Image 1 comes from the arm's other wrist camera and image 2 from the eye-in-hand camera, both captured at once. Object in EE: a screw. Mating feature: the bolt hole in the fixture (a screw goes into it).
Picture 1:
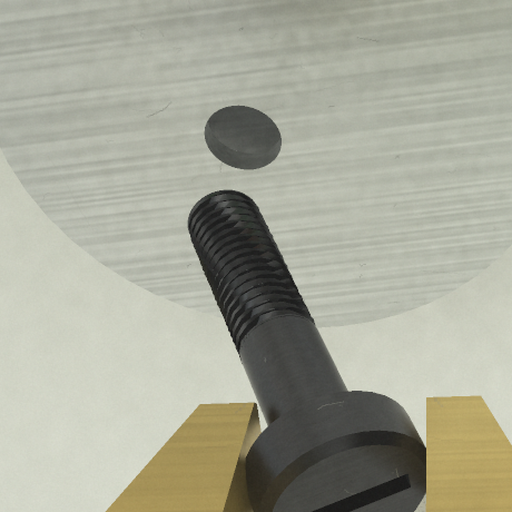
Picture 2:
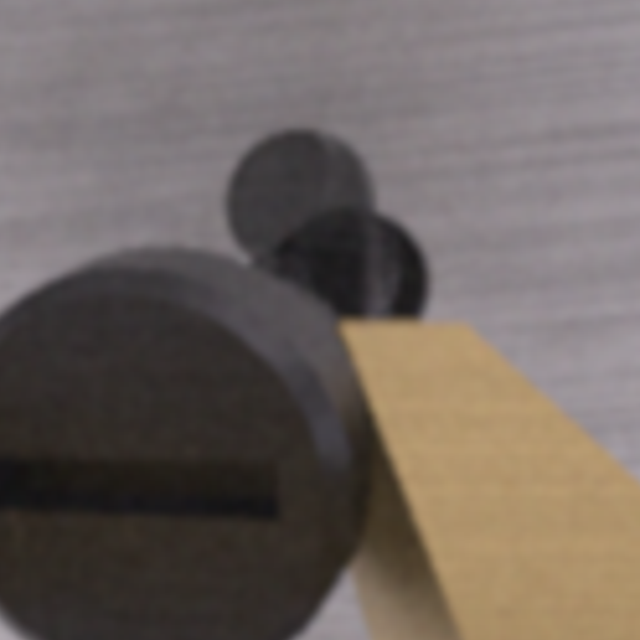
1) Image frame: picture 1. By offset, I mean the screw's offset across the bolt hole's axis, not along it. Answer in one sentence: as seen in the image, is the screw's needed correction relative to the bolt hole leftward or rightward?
Its needed correction is rightward.

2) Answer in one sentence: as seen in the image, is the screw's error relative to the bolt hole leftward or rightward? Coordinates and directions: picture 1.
Its error is leftward.

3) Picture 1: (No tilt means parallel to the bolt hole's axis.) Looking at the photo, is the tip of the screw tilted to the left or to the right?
To the left.

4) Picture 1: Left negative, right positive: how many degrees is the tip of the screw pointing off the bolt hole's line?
-20°

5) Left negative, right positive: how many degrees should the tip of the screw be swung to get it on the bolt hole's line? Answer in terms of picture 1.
20°

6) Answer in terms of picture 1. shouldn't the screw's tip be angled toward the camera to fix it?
yes

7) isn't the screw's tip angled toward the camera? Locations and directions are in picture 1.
no

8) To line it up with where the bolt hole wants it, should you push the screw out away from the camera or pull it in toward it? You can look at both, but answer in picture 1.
Push out
